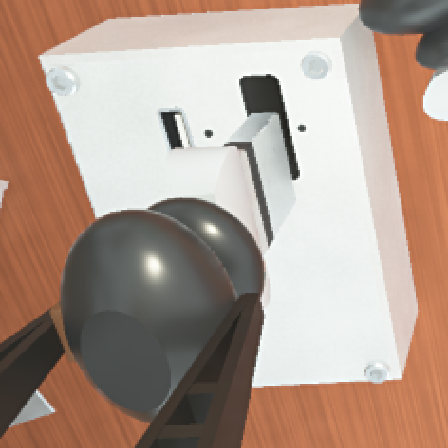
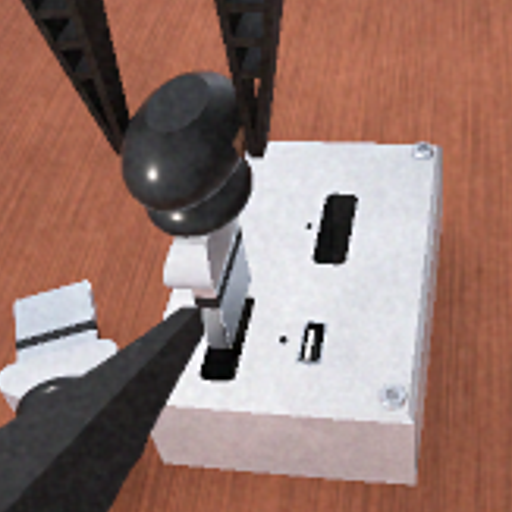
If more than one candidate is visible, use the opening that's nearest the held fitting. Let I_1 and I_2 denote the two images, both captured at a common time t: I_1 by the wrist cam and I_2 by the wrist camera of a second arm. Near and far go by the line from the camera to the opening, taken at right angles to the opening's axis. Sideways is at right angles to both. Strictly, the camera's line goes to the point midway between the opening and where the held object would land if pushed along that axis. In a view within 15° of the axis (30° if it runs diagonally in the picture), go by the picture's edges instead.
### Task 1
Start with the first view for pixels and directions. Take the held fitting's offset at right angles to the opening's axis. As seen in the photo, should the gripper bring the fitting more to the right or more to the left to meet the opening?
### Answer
It should bring it more to the left.
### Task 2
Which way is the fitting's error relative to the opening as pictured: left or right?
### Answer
Right
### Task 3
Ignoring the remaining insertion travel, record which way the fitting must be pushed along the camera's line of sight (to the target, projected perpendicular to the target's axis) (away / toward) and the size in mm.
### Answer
Toward, 4.6 mm
